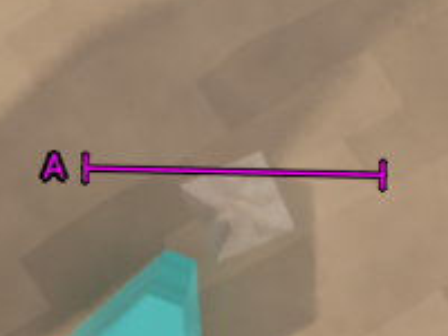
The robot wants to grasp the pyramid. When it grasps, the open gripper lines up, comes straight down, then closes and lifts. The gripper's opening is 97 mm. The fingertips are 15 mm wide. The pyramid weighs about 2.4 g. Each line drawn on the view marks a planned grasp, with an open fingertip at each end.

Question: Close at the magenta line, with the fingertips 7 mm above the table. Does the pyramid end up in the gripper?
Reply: No
